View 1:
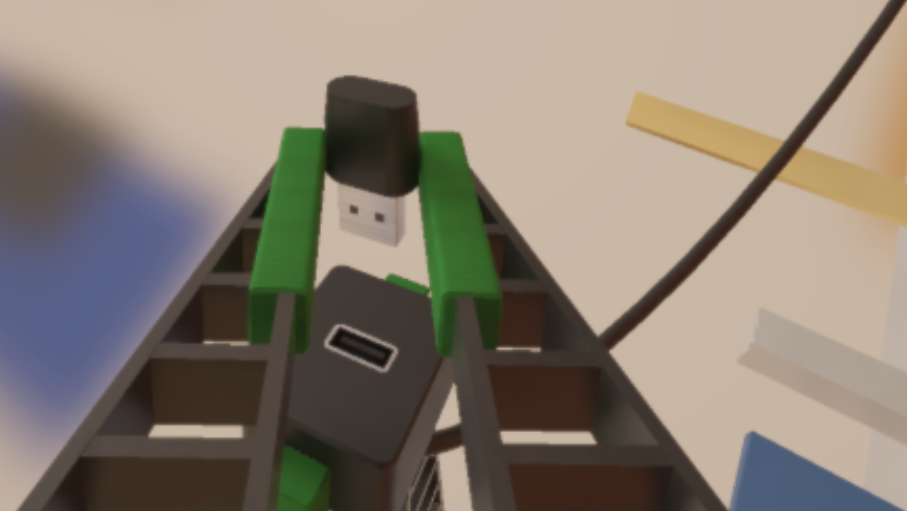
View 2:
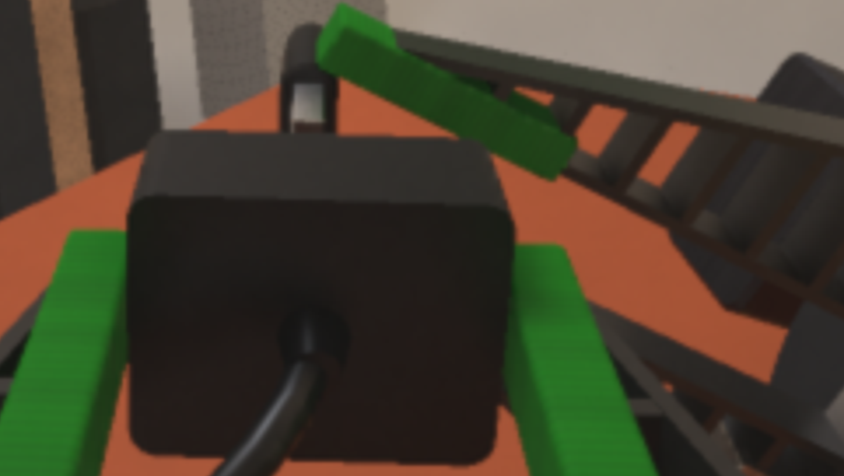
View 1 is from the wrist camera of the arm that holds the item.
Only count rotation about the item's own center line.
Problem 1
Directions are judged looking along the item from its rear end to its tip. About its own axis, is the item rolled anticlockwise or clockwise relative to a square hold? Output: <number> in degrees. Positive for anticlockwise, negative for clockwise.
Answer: -26
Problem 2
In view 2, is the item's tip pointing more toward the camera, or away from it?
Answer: Toward
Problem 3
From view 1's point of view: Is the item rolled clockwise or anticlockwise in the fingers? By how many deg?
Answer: 26 deg clockwise
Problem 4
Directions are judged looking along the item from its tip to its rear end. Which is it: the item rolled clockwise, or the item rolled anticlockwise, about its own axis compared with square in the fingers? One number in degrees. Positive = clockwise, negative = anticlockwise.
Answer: -26
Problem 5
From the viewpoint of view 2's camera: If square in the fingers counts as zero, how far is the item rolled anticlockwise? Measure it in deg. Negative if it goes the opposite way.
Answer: 26
